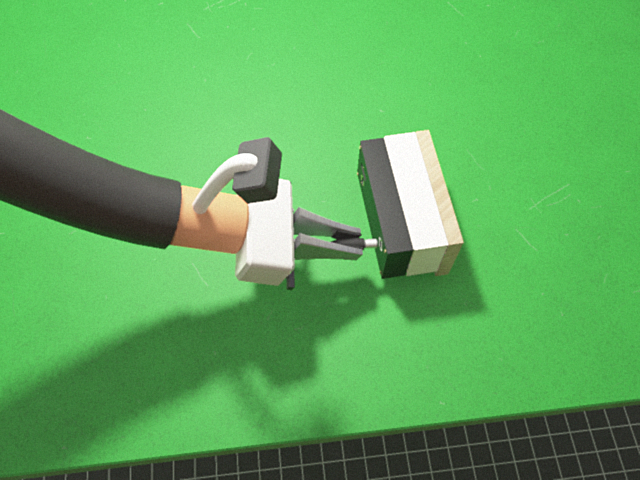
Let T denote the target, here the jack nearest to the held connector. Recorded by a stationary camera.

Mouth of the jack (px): (380,244)
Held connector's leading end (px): (377,243)
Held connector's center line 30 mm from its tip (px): (348,244)
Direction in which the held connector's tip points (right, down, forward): [1.00, -0.04, 0.03]
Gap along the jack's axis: 3.8 mm
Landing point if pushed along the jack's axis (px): (380,243)
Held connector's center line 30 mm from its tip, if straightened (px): (349,247)
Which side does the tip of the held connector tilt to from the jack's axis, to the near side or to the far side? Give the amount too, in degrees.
Near side, 2°
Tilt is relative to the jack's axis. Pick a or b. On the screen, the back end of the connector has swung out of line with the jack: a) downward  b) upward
b
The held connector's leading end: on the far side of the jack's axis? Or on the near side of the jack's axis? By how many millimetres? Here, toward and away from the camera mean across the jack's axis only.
Can't tell exactly from this view: somewhere between 8.0 mm to the near side and 18.0 mm to the far side. I'd look again from closer, or from another side.
